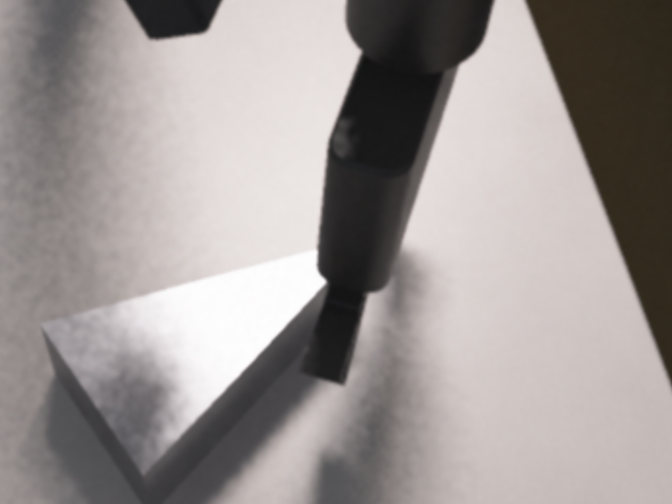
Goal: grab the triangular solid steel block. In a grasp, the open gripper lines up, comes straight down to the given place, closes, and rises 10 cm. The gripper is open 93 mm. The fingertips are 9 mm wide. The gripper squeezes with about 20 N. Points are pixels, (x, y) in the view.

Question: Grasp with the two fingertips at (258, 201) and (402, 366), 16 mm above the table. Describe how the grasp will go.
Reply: It swings in the fingers, since they grip too far from its center of mass.
